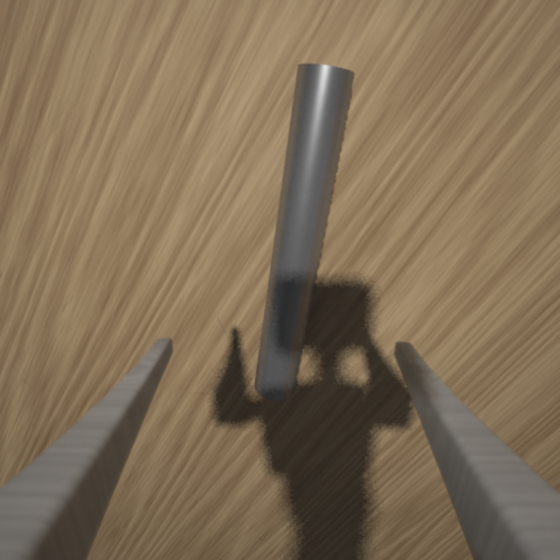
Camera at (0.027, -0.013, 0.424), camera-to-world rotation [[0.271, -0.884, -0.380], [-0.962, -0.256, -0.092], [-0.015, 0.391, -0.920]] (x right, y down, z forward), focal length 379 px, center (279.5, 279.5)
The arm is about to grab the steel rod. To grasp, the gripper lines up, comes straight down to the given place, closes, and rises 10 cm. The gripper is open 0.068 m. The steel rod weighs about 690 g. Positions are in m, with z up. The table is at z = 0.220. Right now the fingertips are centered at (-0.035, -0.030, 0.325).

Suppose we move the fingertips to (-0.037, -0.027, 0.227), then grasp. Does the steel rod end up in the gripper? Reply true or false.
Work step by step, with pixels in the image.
Open fingertips: (217, 247) and (341, 249)
Their height above the table: 0.007 m
Way in: clear.
The fingers overlap it by 0.019 m from their tips.
Width at the pads: 0.025 m
Once gripped, the pads press on it about 5° from head-on.
Weight: about 690 g
Center of mass: (296, 254), 0.001 m horizontally from the middle of where it's gripped
The pads can hold that.
Answer: true
